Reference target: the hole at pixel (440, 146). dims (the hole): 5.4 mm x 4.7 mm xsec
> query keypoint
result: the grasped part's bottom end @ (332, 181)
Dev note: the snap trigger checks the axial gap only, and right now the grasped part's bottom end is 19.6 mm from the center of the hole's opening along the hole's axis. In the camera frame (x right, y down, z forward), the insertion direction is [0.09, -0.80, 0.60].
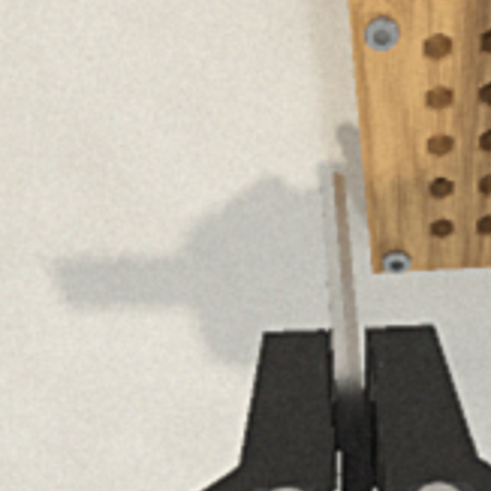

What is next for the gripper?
Tilt the grasped part's back end 5° left and 6° to the far side, pivoting on its tip. Roll it 4° counterclockwise, as seen from its back end. Move the grasped part 19.1 mm right and 8.1 mm to the far side. Then slide it straight in.
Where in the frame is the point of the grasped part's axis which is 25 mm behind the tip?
(339, 270)
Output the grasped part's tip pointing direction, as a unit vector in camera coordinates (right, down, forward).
[0.02, -0.73, 0.68]
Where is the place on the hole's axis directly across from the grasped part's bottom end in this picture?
(442, 215)
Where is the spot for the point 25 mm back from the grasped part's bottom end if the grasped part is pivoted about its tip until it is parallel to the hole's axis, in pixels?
(325, 283)
